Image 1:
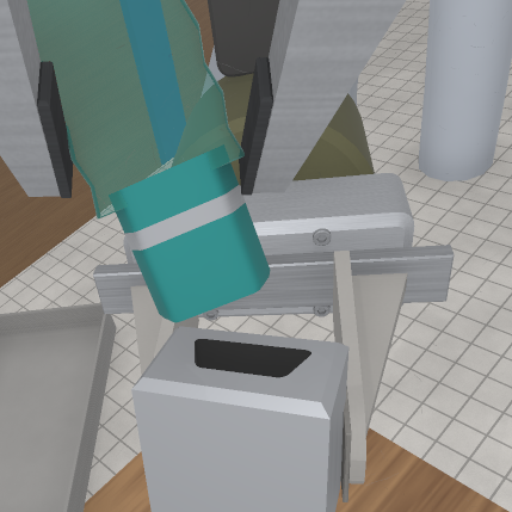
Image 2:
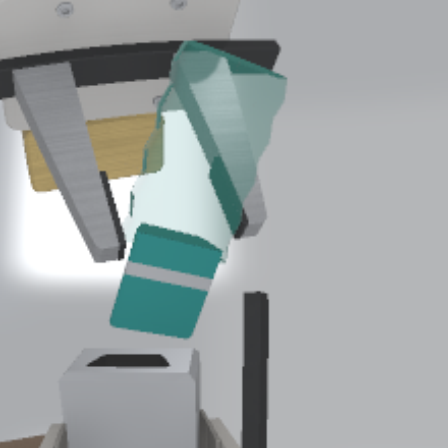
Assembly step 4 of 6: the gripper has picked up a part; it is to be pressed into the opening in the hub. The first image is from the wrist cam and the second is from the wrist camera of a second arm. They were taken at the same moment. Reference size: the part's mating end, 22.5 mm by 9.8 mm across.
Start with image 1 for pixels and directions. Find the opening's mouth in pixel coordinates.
(245, 357)

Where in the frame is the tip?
(216, 301)

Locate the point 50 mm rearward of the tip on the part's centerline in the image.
(105, 23)

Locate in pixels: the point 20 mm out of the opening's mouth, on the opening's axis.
(241, 258)

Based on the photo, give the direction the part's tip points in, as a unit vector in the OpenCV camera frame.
[0.39, 0.89, 0.25]

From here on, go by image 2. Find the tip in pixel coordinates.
(147, 324)

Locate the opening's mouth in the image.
(129, 360)

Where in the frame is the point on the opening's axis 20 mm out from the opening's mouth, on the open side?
(125, 288)

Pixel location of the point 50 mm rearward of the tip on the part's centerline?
(209, 138)

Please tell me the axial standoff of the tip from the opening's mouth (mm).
10.6 mm

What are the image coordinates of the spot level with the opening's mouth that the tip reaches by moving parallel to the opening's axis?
(149, 362)

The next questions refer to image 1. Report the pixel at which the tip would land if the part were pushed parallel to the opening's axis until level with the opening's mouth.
(219, 350)

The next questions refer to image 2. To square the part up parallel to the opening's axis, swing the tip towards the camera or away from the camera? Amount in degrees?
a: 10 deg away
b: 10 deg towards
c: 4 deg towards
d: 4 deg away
b

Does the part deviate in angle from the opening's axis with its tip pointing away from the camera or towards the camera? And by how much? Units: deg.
away, 10 deg

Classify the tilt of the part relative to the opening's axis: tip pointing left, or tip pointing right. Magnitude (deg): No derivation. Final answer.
left, 19 deg

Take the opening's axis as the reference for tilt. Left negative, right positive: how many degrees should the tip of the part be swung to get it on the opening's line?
19°

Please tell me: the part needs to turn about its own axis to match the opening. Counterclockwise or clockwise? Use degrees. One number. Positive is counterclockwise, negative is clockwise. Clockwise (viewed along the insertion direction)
-22

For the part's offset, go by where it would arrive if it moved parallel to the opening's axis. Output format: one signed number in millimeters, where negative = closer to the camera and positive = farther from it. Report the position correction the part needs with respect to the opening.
2.5

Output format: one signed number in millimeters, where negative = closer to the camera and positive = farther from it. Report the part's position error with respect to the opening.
-2.5

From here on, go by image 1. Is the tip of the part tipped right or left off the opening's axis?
right
